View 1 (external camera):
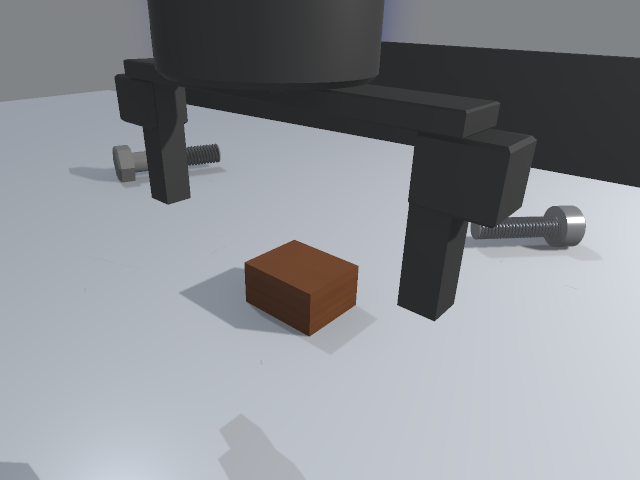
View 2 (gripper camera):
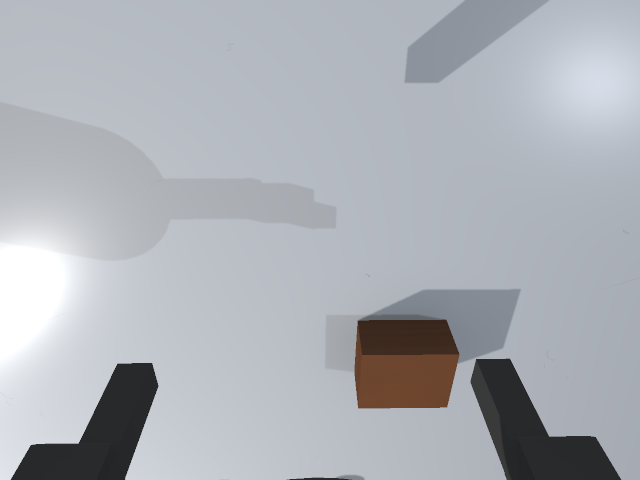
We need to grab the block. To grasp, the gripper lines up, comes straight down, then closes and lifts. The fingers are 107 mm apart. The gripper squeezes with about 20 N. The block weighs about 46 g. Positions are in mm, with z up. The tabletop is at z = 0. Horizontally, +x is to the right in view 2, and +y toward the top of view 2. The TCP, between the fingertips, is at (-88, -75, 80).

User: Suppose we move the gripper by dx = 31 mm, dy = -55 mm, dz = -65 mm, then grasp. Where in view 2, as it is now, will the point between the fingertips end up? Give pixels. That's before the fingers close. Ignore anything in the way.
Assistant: (373, 348)

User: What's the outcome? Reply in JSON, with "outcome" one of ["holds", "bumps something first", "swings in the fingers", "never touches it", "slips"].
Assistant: {"outcome": "holds"}

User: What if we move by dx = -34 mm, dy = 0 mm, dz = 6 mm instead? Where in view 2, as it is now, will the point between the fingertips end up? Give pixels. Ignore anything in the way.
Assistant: (210, 388)

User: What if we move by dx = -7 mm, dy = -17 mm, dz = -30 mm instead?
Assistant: (298, 343)
